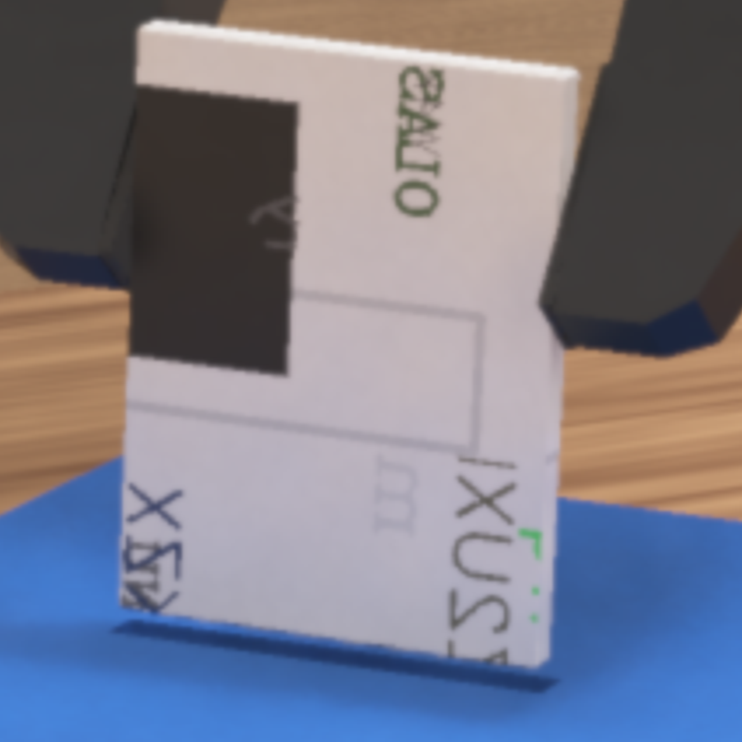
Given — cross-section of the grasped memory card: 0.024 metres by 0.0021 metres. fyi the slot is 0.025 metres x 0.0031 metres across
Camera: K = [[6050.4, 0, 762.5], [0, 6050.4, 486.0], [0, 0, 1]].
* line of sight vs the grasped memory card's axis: 75 deg

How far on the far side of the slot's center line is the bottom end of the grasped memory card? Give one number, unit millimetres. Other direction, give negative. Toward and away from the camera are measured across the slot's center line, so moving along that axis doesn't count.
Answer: 0.1
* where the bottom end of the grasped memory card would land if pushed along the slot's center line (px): [331, 655]
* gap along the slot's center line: 1.1 mm
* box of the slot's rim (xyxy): [107, 618, 561, 693]
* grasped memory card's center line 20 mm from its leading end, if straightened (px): [346, 270]
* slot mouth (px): [333, 655]
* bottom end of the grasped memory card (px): [332, 635]
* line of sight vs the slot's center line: 75 deg

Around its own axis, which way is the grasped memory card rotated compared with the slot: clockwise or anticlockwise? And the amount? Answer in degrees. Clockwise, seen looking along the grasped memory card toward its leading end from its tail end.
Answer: 0 deg
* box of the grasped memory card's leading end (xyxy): [119, 600, 548, 670]

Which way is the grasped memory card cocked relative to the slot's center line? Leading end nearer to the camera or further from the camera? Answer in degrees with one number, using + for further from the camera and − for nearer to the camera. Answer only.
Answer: 0
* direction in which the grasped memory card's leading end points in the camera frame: [-0.06, 0.97, 0.24]
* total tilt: 0 deg
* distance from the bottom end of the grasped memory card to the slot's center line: 0.1 mm
